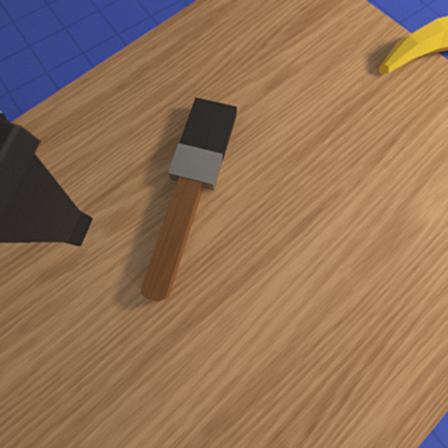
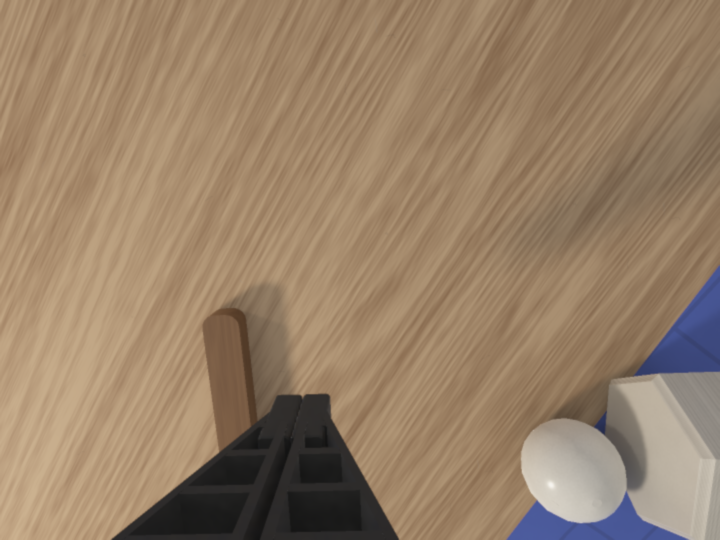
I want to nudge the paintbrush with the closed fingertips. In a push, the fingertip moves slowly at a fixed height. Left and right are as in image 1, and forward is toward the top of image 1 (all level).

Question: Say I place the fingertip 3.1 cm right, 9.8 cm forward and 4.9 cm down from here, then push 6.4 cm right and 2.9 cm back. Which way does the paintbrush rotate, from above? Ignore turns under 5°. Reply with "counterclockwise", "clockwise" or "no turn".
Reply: clockwise
